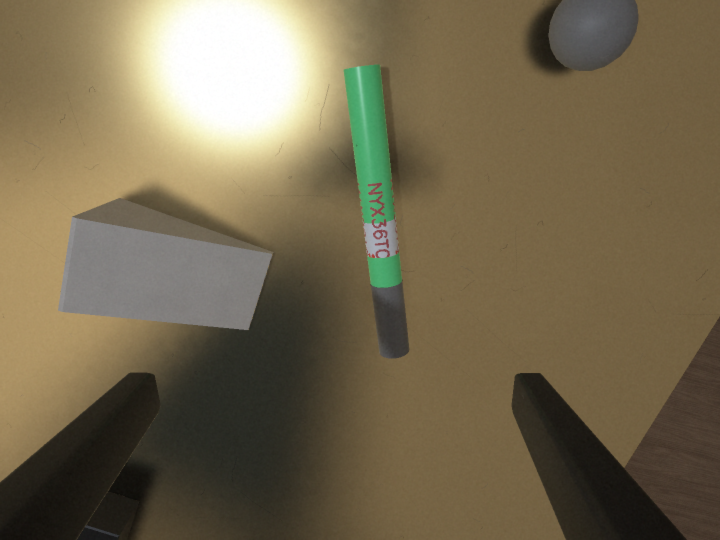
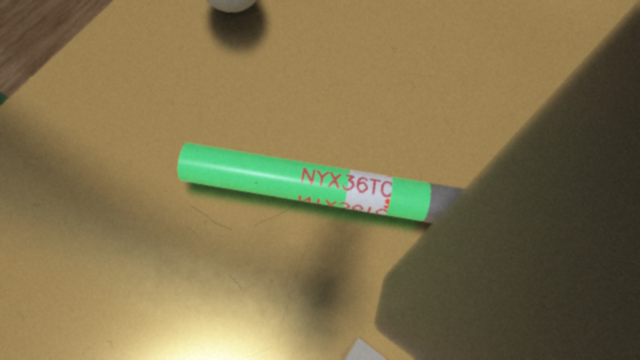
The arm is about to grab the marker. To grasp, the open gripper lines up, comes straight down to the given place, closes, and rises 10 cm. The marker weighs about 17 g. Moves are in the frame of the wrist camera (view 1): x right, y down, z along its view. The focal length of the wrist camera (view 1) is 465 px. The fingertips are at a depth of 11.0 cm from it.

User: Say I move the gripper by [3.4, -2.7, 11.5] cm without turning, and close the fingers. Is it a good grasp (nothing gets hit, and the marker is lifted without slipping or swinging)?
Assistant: No.
